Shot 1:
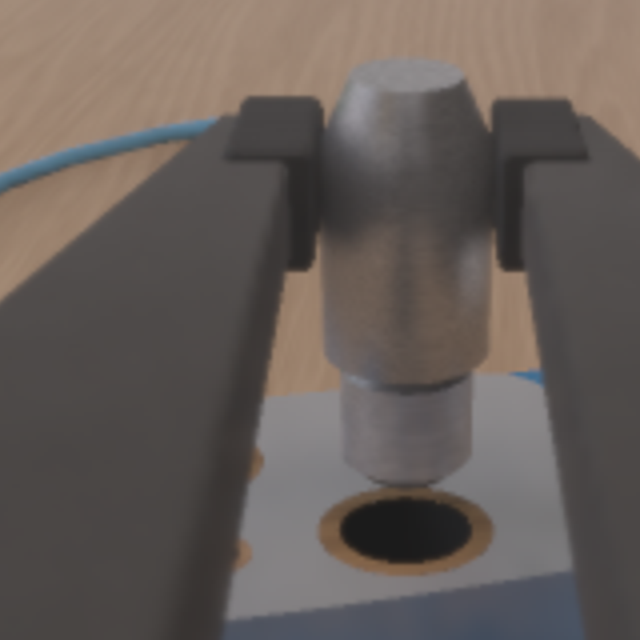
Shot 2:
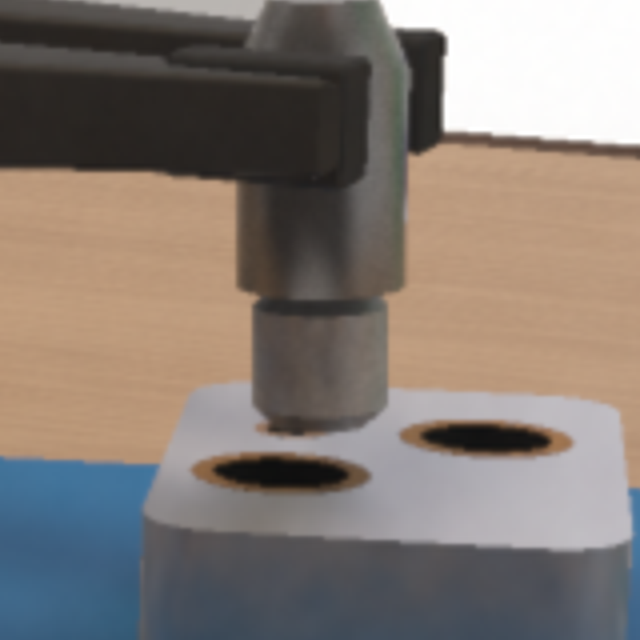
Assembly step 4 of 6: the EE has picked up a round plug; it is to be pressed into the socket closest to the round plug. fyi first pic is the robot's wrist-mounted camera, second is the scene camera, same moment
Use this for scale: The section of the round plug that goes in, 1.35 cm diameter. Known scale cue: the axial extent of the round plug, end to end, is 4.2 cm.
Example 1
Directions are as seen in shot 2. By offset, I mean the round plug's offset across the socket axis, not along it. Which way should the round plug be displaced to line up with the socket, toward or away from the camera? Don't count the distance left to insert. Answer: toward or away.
away

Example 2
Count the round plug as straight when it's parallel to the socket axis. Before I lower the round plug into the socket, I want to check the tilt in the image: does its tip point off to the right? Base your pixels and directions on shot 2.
Yes

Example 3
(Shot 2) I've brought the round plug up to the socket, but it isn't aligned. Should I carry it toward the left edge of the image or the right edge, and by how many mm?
The left edge, 3.6 mm

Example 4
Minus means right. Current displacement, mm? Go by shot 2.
-3.6 mm
